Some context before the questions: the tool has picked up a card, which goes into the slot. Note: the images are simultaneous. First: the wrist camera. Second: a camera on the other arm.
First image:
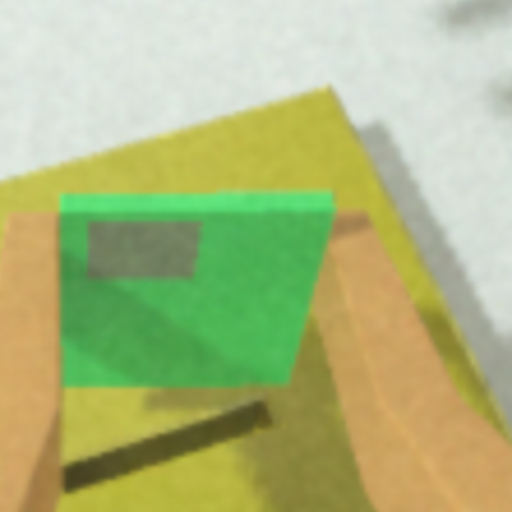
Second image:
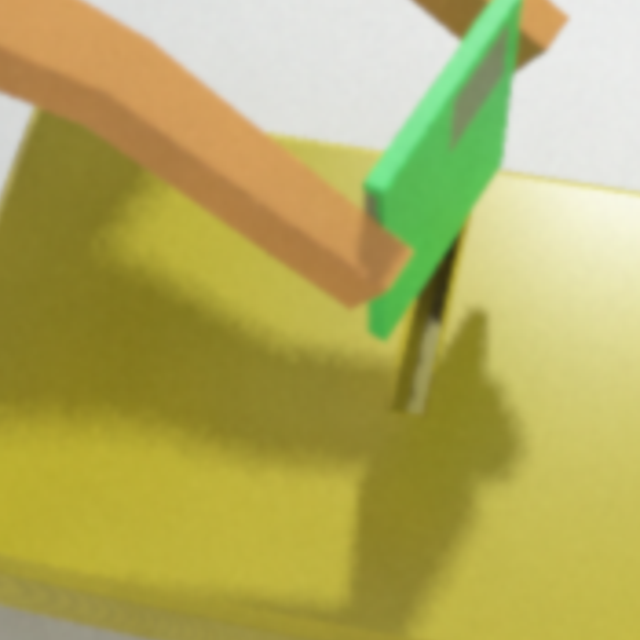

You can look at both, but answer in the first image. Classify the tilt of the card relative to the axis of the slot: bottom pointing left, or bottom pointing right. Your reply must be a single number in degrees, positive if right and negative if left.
0.8
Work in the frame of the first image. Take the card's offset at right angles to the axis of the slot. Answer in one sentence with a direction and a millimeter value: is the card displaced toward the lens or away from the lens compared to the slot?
It is displaced 1.4 mm away from the lens.
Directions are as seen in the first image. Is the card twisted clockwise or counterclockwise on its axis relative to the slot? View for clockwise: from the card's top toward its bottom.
Clockwise
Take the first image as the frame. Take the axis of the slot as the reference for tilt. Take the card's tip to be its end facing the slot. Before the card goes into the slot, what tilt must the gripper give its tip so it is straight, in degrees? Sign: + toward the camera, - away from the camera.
-4.3°
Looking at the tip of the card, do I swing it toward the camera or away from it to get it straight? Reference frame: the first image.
Away
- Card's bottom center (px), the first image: (172, 379)
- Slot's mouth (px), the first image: (166, 444)
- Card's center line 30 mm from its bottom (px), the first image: (196, 214)
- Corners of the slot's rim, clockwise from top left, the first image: (55, 465), (264, 397), (275, 422), (65, 492)
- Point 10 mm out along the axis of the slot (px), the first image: (173, 409)
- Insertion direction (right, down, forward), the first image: [0.00, 0.58, 0.81]
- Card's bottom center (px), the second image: (437, 247)
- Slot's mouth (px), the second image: (429, 306)
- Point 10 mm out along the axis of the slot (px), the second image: (424, 263)
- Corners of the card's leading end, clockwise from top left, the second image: (485, 155), (502, 164), (385, 343), (368, 333)
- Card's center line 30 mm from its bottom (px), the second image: (445, 95)
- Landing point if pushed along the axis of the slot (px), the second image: (442, 309)
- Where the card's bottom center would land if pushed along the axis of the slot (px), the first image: (163, 431)
